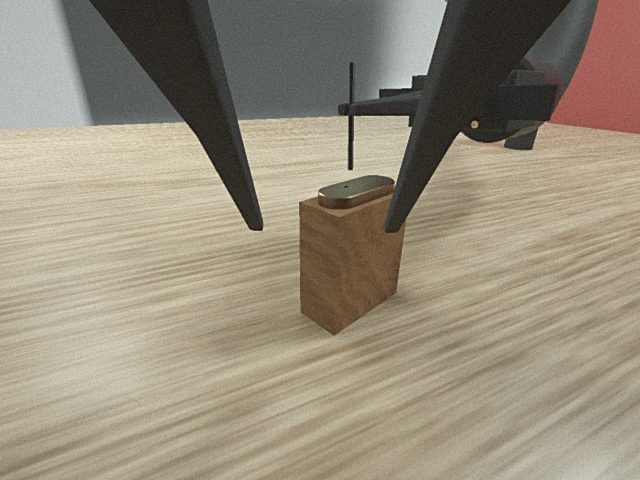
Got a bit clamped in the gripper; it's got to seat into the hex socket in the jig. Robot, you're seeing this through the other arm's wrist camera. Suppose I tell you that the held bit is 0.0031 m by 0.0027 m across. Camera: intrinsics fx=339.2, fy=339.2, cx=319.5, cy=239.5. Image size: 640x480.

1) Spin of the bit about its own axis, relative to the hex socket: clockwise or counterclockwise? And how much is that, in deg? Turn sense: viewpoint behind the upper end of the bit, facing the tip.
Can't tell exactly from this view: probably between 52° clockwise and 28° counterclockwise. I'd look again from closer, or from another side.
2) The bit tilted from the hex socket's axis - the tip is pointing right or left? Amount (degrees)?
2° right
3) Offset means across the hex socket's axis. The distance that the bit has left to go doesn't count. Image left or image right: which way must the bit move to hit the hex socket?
Image left
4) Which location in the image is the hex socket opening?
(346, 186)
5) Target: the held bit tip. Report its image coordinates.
(350, 170)
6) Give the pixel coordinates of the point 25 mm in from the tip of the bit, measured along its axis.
(351, 119)
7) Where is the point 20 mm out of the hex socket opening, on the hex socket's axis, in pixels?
(348, 148)
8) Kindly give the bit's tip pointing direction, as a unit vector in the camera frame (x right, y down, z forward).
[0.02, 0.92, 0.40]
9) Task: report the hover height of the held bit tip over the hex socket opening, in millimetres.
8.3
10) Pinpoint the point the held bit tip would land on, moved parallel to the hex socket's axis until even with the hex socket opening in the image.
(349, 185)
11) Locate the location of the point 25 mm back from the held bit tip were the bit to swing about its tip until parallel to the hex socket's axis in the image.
(353, 120)
